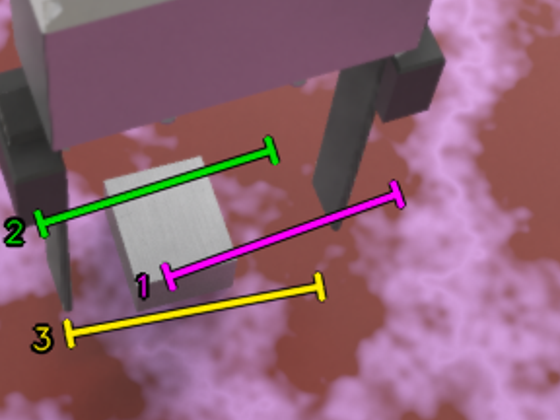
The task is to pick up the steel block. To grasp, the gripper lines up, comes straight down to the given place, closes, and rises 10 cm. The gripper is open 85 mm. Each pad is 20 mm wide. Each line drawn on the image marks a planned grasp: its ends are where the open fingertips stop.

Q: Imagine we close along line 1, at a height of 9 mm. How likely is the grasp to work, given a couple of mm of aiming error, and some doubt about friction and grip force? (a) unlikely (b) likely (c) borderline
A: a
